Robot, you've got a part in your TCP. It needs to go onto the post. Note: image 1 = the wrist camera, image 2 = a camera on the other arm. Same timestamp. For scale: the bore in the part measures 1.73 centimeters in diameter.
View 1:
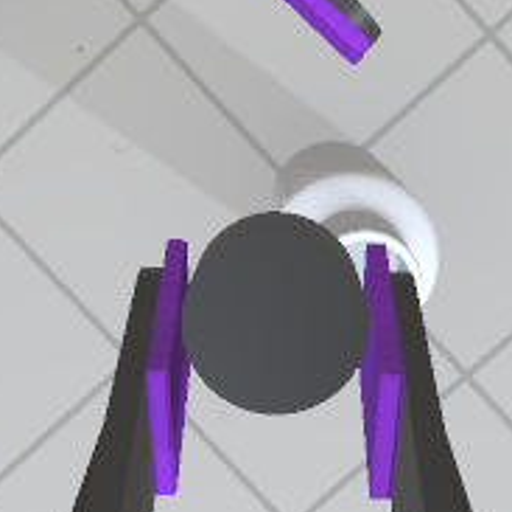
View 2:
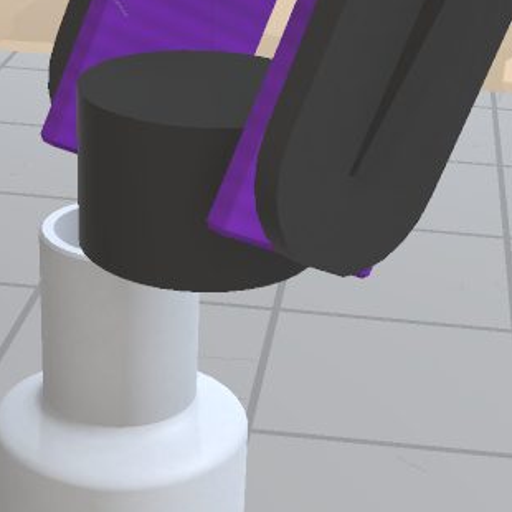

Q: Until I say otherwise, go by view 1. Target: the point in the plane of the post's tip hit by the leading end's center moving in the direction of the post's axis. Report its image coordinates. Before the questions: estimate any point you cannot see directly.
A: (275, 290)

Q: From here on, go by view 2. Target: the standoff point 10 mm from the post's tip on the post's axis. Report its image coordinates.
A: (120, 127)

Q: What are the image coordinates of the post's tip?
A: (120, 227)

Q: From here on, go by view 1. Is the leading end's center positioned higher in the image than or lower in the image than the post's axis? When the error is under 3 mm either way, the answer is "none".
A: none

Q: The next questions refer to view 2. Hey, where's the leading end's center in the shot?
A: (200, 241)

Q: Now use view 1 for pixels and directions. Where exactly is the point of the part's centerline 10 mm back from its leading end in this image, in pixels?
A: (275, 313)

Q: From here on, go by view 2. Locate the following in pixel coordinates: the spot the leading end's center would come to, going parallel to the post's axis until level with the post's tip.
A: (199, 268)

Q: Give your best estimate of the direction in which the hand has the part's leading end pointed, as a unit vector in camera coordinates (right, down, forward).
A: [-0.06, 0.89, 0.46]

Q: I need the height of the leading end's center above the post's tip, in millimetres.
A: 2.6

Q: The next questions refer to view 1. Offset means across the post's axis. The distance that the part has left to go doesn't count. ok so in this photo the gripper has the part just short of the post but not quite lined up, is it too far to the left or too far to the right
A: too far to the left

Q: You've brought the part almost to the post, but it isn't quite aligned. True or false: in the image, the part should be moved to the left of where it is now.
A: False

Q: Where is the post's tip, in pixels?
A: (364, 288)

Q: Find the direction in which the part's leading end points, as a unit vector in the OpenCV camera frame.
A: [0.02, -0.12, 0.99]

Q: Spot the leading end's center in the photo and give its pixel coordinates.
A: (275, 294)

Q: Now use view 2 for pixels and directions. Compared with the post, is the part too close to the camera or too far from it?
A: Too close

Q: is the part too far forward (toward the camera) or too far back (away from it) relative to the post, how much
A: too far forward, 9.1 mm
